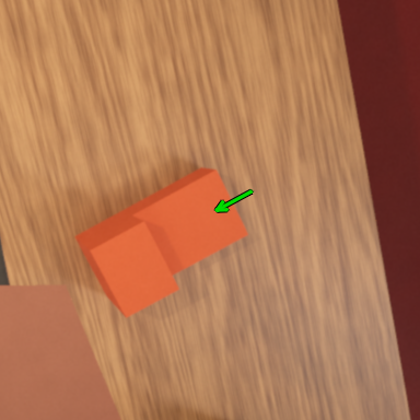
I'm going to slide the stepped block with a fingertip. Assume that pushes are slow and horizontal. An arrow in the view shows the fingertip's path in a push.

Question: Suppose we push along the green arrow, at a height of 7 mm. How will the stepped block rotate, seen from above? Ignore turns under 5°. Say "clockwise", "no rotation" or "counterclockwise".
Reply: no rotation
